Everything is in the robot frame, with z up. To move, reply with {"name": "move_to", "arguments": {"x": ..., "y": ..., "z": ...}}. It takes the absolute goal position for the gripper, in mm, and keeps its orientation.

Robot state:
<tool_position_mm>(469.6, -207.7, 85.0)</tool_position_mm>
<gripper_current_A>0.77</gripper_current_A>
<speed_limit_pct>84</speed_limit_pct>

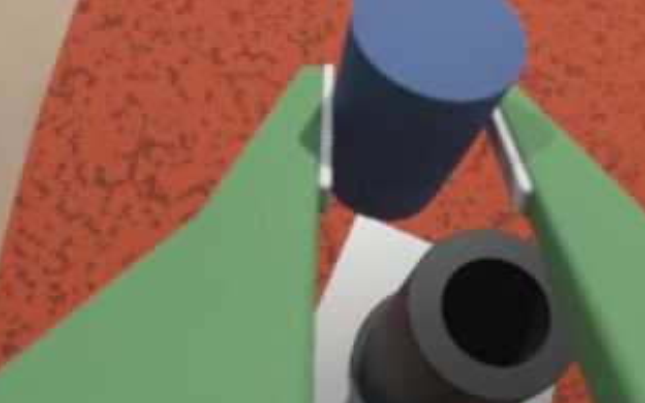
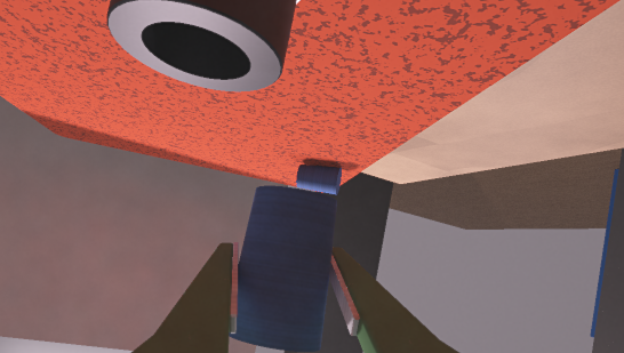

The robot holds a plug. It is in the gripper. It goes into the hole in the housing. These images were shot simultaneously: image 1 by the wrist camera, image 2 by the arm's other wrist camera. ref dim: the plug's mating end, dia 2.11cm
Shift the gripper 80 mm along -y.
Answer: {"name": "move_to", "arguments": {"x": 469.6, "y": -287.7, "z": 85.0}}
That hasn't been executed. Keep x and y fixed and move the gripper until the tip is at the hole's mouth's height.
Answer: {"name": "move_to", "arguments": {"x": 469.6, "y": -207.7, "z": 64.1}}
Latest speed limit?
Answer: 84%
